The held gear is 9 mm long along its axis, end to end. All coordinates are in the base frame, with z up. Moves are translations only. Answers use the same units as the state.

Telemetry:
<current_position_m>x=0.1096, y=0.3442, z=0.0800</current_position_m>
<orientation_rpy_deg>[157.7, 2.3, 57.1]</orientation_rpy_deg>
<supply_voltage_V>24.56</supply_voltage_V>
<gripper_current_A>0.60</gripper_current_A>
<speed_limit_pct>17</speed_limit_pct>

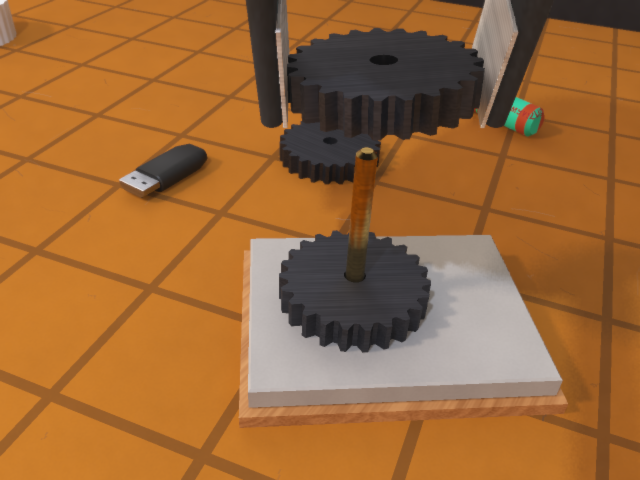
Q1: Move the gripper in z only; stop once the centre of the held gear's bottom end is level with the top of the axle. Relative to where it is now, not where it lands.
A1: x=0.0000, y=0.0000, z=-0.0159
